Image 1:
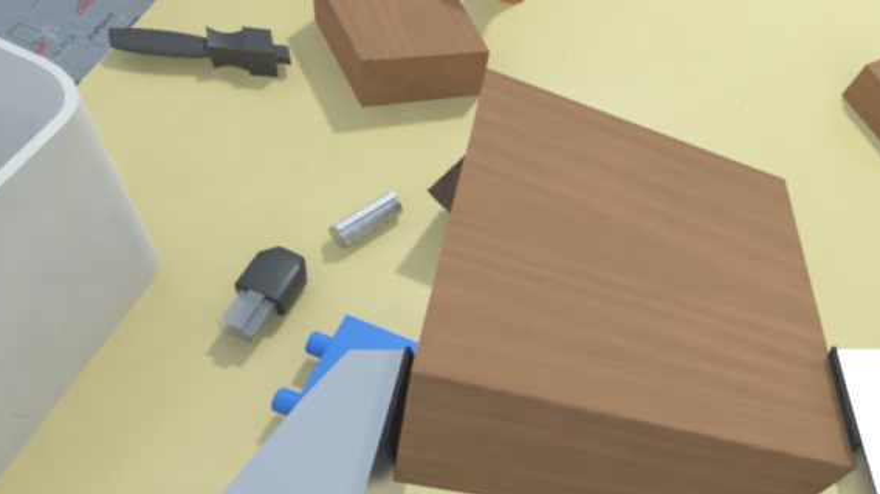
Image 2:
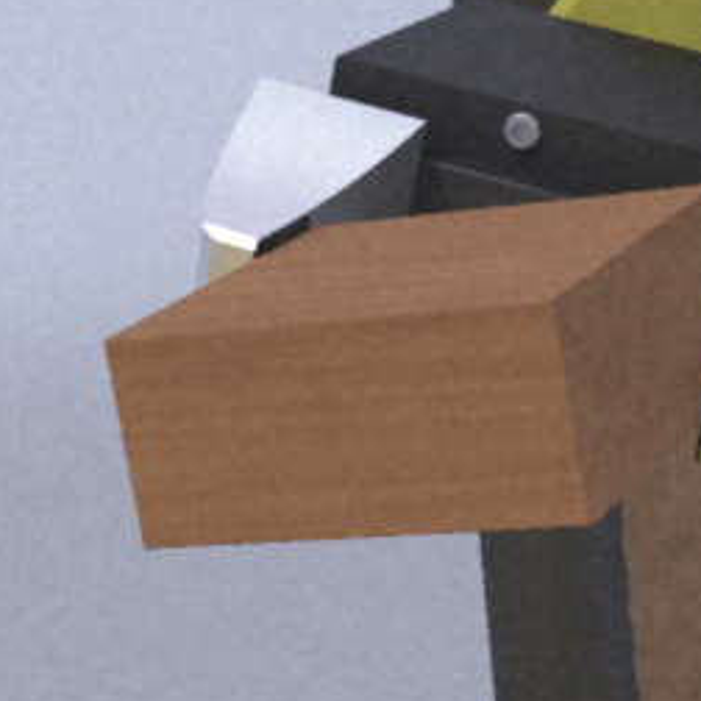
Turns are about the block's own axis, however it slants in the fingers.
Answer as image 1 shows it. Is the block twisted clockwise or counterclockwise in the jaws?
clockwise
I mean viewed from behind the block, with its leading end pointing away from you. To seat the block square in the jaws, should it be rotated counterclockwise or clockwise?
counterclockwise
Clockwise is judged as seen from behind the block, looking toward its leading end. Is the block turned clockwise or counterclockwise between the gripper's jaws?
clockwise
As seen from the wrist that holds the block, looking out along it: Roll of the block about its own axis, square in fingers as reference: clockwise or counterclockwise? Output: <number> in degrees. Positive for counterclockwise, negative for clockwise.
-21
